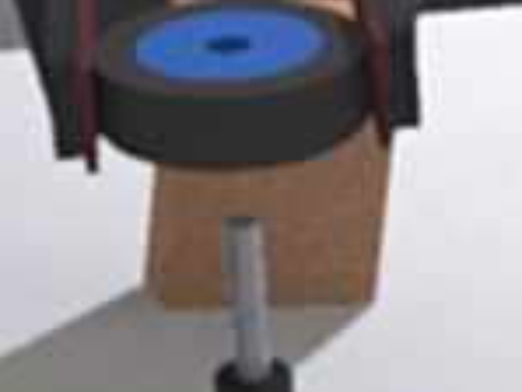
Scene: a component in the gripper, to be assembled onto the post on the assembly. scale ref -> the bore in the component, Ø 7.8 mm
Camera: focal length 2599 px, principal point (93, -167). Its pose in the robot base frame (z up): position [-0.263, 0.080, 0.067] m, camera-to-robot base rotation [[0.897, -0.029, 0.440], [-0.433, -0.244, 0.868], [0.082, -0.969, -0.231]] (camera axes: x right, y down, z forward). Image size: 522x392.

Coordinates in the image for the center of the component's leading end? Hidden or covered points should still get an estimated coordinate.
(233, 119)
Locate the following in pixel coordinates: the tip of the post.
(240, 221)
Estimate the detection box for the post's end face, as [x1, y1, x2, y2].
[222, 213, 258, 228]
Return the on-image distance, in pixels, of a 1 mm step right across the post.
5.9
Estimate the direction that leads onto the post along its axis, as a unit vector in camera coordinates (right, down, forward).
[0.09, 0.96, 0.28]
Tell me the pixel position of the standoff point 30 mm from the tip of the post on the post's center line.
(227, 57)
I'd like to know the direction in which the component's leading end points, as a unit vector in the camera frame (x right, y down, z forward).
[0.07, 0.96, 0.28]
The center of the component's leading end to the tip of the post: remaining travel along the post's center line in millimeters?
26.2 mm
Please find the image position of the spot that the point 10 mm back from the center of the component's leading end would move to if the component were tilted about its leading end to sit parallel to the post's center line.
(228, 61)
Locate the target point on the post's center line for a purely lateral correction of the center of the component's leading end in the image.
(229, 78)
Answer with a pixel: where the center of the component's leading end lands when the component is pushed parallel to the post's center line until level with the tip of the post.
(245, 266)
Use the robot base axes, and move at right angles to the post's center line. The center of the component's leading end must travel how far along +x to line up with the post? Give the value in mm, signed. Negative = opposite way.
7.9
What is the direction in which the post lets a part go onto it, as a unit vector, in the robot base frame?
[0.17, -0.03, -0.98]
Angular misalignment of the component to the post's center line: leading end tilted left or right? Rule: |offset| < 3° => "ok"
ok
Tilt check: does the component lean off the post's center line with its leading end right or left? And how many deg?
left, 1°
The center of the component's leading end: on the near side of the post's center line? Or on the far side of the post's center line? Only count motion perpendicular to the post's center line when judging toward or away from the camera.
near side
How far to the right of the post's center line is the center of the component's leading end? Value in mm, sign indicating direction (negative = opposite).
0.1
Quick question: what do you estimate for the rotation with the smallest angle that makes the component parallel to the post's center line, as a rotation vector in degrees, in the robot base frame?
[0, -1, 0]
